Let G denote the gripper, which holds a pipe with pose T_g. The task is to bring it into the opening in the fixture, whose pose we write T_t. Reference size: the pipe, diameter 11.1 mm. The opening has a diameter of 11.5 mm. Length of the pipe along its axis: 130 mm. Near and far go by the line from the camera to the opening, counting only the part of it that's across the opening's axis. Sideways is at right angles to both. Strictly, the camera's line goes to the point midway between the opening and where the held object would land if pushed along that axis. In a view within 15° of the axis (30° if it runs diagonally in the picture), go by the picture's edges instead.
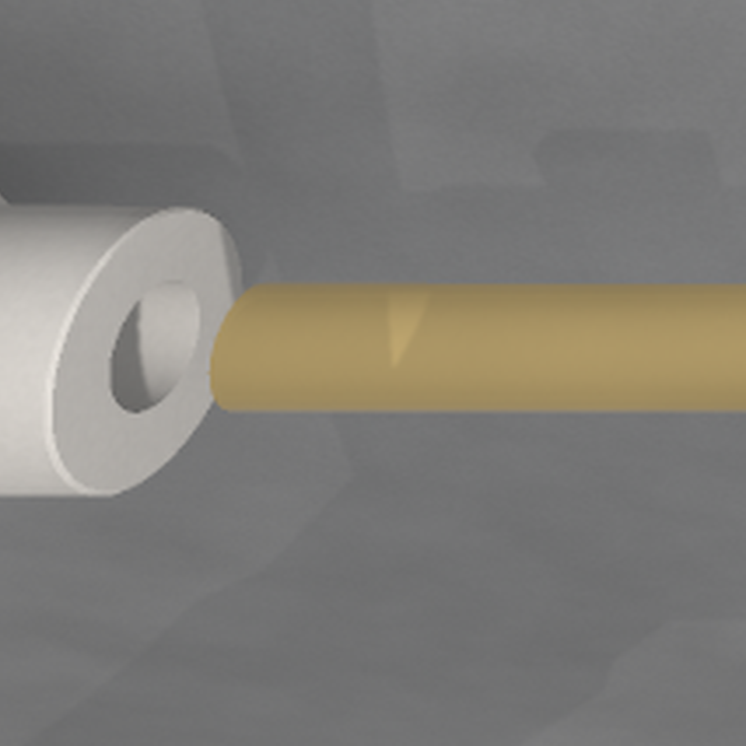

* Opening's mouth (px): [156, 344]
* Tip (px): [250, 345]
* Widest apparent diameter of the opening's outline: 141 px
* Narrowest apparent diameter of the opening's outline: 76 px
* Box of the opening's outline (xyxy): [109, 280, 199, 412]
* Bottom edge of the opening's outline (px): [136, 412]
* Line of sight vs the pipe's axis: 59°
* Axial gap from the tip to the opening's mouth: 8.9 mm
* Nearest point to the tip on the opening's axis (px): [250, 345]
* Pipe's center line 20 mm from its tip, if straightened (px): [459, 346]
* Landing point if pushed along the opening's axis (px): [157, 345]
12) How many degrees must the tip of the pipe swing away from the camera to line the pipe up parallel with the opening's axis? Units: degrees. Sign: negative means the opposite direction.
0
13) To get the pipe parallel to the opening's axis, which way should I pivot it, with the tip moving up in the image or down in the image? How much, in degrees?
0°
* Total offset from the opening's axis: 0.1 mm
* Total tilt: 0°
